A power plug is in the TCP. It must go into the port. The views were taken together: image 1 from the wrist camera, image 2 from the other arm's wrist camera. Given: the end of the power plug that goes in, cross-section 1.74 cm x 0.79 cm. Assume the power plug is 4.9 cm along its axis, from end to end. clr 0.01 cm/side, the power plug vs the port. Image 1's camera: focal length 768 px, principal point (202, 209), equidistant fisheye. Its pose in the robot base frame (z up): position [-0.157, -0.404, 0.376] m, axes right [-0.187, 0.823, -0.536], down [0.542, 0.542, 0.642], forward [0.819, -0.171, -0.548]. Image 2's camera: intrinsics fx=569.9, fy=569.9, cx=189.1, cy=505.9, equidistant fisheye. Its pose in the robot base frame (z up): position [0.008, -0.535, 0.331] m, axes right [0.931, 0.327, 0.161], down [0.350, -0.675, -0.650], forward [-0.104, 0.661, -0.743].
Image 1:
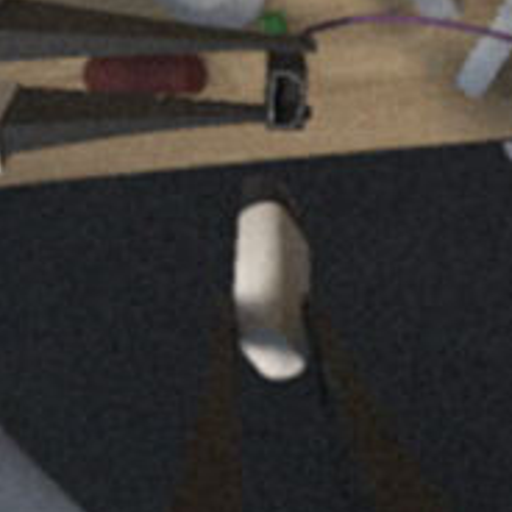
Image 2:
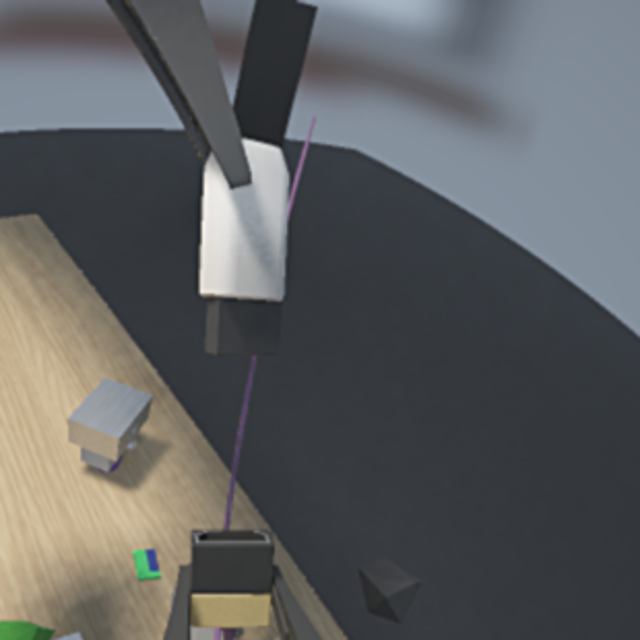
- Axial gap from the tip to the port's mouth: 47.0 mm
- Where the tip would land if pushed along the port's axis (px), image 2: (235, 544)
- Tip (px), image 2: (239, 353)
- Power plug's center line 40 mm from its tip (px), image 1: (273, 320)
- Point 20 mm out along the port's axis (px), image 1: (290, 138)
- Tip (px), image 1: (274, 198)

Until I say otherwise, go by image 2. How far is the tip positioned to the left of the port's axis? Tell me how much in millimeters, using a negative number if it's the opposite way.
-1.0

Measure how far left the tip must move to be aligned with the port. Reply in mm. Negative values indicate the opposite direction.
1.0
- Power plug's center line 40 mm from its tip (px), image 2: (247, 183)

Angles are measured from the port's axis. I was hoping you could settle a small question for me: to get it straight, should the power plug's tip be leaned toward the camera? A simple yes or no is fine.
Yes

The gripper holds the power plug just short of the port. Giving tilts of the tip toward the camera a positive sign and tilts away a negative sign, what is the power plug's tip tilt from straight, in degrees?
-2.3°
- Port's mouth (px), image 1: (286, 101)
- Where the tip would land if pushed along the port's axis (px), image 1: (267, 102)
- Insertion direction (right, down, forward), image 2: [0.00, 0.95, 0.30]

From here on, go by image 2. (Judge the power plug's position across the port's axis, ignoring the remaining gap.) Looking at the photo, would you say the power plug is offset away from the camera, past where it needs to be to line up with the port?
No

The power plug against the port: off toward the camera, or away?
toward the camera

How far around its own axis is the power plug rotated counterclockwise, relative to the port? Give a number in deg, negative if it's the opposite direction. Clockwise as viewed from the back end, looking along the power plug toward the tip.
30.5

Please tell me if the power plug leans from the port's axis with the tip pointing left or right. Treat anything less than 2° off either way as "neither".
Left

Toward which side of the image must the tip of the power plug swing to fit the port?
Right
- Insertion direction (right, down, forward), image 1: [0.03, -0.62, 0.79]
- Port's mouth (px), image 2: (231, 536)

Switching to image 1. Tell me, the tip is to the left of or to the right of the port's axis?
Left

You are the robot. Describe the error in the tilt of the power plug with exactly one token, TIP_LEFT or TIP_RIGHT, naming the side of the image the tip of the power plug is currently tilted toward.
TIP_RIGHT
